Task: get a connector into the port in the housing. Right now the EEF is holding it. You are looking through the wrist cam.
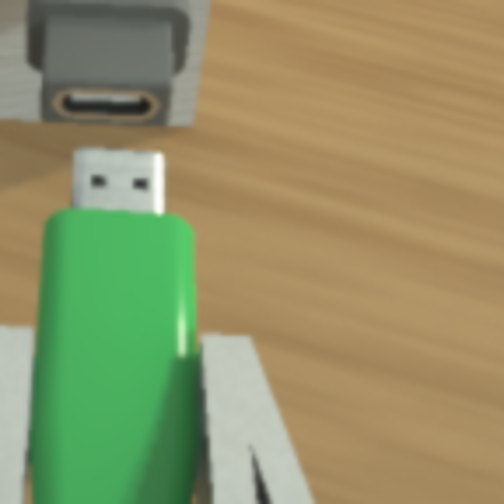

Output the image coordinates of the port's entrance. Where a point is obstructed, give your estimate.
(106,104)
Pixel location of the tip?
(119,155)
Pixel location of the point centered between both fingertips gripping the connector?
(114,369)
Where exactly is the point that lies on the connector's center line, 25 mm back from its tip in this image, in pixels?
(112,464)
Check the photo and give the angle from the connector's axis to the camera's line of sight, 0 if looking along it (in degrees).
60.3°
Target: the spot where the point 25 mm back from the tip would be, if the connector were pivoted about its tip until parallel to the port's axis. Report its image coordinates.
(118,449)
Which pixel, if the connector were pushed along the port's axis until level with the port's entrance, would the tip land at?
(119,83)
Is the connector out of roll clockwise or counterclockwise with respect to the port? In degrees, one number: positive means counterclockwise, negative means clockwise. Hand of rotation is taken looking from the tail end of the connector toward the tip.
-1.7
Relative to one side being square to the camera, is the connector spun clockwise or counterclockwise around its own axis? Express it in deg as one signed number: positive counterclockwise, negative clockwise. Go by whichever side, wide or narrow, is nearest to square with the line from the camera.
-4.1
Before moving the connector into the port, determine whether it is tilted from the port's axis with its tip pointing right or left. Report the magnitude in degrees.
Right, 0.9°
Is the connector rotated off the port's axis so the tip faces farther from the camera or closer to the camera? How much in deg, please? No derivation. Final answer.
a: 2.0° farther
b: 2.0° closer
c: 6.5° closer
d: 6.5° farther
c
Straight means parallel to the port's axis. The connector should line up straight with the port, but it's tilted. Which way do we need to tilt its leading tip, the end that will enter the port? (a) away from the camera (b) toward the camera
a
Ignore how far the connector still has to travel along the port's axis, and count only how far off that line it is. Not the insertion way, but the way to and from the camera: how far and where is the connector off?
3 mm too close to the camera
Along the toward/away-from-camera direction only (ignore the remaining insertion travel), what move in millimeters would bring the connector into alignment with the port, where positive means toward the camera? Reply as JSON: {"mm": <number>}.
{"mm": -3}
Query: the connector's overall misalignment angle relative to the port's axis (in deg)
6.6°
